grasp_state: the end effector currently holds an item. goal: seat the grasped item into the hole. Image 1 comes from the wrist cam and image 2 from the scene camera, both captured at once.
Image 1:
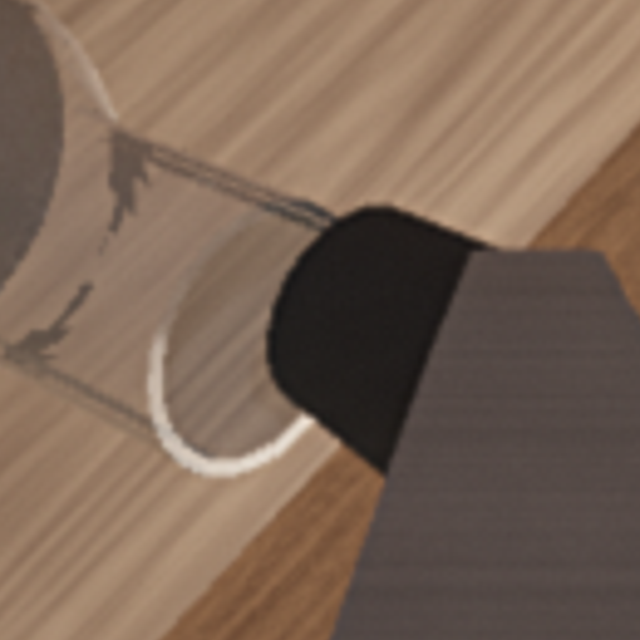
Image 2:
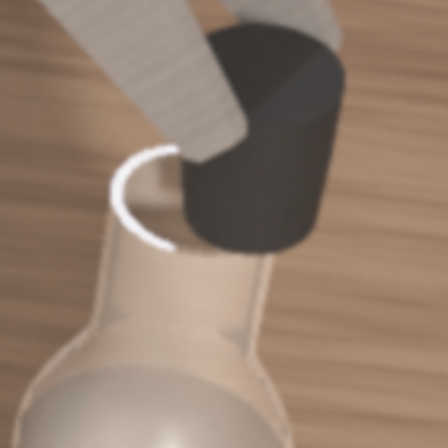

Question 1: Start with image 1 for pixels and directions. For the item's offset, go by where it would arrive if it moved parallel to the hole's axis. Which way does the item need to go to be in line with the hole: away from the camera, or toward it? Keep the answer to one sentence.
It needs to go toward the camera.

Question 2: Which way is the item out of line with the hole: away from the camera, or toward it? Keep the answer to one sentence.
It is out of line away from the camera.

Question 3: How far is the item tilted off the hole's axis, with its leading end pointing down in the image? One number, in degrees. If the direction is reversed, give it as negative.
-5.2

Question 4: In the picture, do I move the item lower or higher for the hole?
Move it lower in the picture.

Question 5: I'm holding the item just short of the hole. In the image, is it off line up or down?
up
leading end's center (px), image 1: (349, 306)
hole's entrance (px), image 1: (260, 338)
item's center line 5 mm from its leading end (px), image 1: (386, 328)
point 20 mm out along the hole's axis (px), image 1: (423, 414)
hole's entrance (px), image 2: (197, 199)
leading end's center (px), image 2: (250, 210)
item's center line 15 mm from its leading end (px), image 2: (257, 134)
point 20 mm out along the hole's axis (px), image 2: (215, 97)
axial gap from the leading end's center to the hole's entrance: 2.7 mm
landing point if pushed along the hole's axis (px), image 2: (247, 223)
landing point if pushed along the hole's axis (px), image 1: (328, 297)
